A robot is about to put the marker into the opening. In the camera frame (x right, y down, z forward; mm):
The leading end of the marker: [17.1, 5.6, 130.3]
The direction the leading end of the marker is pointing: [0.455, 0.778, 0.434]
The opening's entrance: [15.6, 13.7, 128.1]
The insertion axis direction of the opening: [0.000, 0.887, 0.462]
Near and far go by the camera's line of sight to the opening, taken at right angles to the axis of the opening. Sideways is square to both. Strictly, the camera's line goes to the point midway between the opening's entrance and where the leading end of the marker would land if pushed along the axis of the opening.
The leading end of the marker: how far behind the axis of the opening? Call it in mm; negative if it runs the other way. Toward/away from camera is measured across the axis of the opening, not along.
6
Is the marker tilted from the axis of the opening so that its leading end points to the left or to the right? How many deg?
right, 26.5°
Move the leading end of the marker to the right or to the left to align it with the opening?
left
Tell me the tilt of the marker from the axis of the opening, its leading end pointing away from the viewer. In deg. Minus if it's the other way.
5.9
